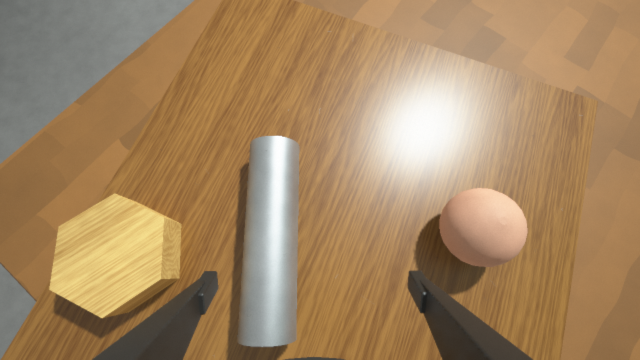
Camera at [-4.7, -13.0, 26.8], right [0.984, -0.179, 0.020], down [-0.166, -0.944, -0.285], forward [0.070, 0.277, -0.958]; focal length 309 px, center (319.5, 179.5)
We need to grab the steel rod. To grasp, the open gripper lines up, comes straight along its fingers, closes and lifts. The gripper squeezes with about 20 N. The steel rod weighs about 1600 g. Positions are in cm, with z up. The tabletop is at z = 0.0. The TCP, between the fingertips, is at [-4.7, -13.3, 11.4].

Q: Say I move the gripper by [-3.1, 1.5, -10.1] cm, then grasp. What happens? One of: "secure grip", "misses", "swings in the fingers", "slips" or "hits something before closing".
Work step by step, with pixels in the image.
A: Open fingertips: [215, 265] and [329, 264]
Their height above the table: 1.3 cm
Way in: clear.
The fingers overlap it by 3.5 cm from their tips.
Width at the pads: 4.1 cm
Once gripped, the pads press on it head-on.
Weight: about 1600 g
Center of mass: [271, 234]
That's more twist than the pads can resist.
Answer: swings in the fingers
